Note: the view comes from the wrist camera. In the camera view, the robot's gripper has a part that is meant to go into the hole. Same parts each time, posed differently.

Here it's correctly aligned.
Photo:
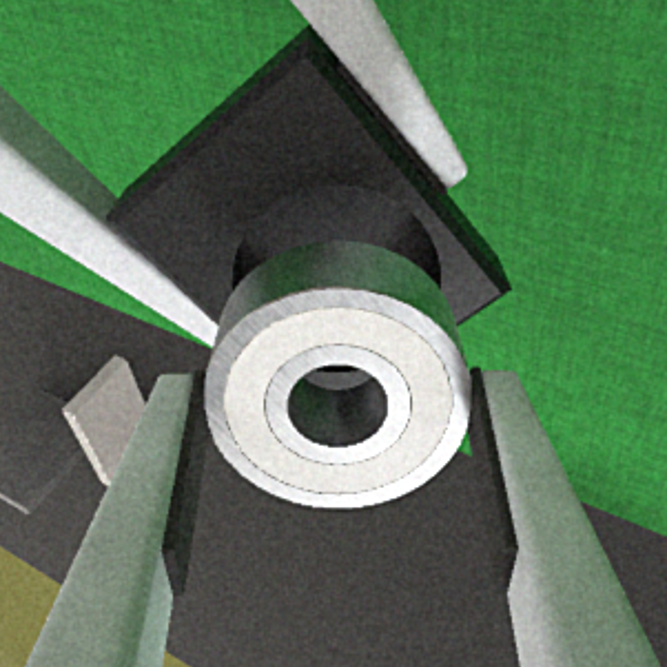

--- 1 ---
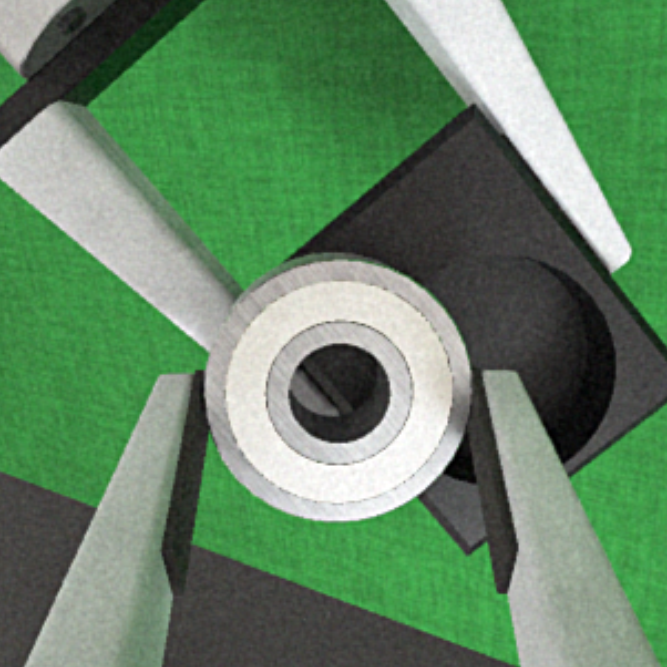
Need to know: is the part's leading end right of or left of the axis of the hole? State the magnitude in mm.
30 mm left
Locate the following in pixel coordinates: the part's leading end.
(332, 371)
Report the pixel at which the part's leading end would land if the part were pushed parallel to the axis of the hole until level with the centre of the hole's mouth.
(332, 368)
